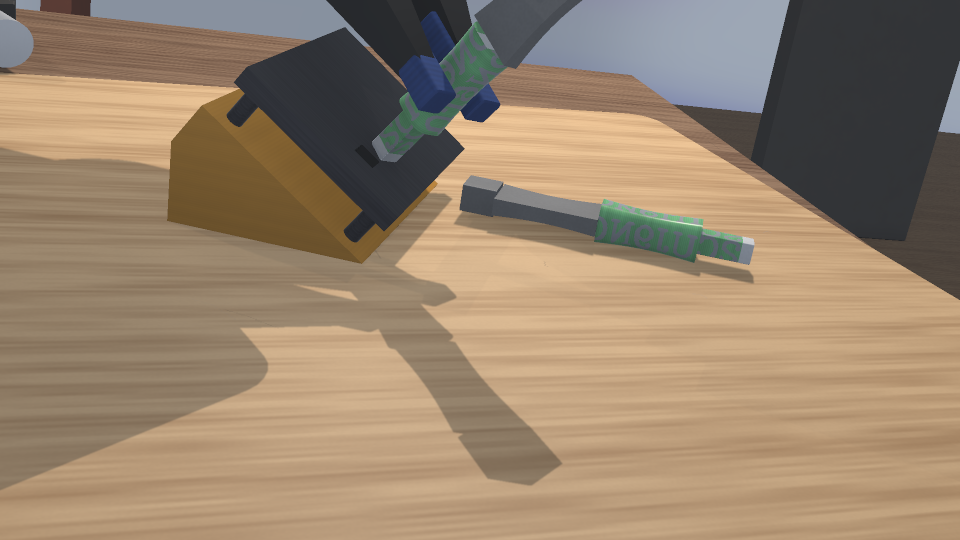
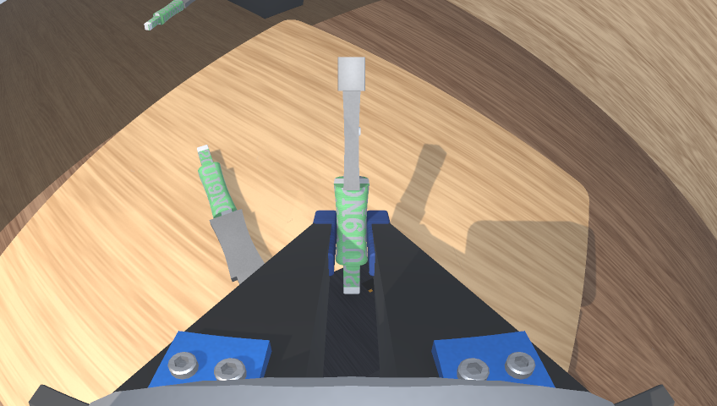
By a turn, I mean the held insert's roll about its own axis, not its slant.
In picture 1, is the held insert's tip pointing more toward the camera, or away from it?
away

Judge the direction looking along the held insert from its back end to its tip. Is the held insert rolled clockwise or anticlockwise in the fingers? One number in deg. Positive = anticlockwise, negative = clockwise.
0.0
